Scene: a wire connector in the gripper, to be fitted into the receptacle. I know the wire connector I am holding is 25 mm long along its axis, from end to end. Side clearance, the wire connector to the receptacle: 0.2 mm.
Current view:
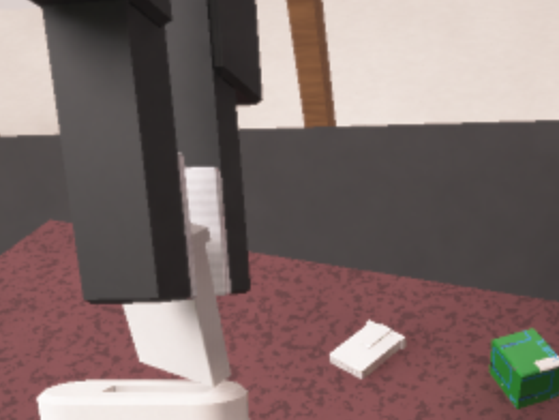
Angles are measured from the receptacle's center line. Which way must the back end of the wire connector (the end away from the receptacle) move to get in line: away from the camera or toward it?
Away from the camera

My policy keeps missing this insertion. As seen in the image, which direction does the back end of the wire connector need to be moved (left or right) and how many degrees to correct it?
Right, 7 degrees

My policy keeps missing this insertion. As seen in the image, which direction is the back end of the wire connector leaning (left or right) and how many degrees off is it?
Left, 7 degrees

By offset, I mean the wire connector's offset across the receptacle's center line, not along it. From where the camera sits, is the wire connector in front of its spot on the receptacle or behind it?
behind

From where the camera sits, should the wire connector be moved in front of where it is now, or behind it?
in front

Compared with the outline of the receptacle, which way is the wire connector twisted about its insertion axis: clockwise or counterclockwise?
It's twisted clockwise.

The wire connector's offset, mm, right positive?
4 mm

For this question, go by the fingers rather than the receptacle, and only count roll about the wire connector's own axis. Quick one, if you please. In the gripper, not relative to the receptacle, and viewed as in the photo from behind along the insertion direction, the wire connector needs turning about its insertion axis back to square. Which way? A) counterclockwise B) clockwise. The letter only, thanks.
A

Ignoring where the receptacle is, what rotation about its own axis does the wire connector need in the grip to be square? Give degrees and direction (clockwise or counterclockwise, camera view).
23° counterclockwise

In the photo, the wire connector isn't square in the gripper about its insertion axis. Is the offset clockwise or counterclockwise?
Clockwise
